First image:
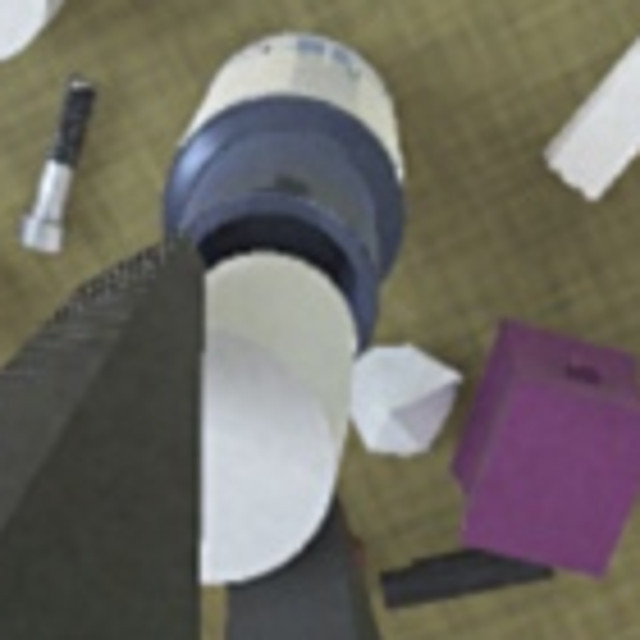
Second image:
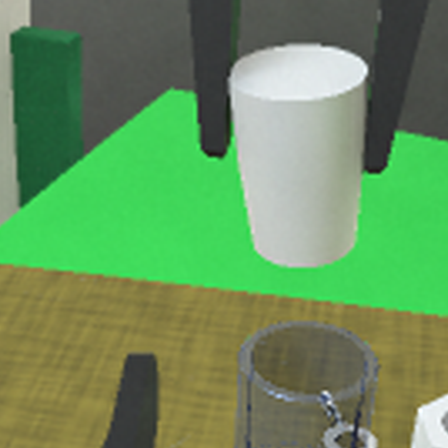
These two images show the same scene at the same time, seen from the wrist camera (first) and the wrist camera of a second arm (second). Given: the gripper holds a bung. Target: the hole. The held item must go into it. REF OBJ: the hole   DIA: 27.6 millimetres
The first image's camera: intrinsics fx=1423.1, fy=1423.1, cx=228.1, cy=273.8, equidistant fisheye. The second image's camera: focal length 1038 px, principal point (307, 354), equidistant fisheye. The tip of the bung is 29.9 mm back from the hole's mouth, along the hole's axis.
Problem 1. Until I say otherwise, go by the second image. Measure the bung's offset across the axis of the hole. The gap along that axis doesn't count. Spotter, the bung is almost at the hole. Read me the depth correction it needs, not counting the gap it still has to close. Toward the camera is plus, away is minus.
+3.8 mm
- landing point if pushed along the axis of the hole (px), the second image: (294, 348)
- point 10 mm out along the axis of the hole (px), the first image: (264, 323)
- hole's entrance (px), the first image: (268, 300)
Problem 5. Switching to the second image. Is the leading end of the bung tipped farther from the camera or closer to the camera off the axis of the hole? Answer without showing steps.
farther
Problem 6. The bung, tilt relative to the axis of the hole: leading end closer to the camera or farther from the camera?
farther
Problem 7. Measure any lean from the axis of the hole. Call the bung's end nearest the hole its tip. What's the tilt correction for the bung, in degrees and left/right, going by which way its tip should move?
6° left
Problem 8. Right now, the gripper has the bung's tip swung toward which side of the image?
Right
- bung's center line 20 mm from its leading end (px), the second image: (301, 160)
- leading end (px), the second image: (304, 238)
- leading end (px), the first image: (267, 340)
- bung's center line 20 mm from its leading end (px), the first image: (236, 391)
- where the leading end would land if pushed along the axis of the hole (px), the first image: (279, 268)
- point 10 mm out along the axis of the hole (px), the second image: (312, 323)
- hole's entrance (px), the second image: (309, 358)
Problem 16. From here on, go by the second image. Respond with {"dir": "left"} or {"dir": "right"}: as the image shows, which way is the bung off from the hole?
{"dir": "left"}
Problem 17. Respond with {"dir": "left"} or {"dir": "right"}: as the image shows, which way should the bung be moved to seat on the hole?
{"dir": "right"}
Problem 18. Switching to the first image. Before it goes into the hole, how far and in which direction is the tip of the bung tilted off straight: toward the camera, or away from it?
2° away from the camera
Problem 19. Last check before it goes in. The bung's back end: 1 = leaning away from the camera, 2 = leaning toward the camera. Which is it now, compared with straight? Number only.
2
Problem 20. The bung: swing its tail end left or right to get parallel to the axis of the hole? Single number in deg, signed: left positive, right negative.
-7
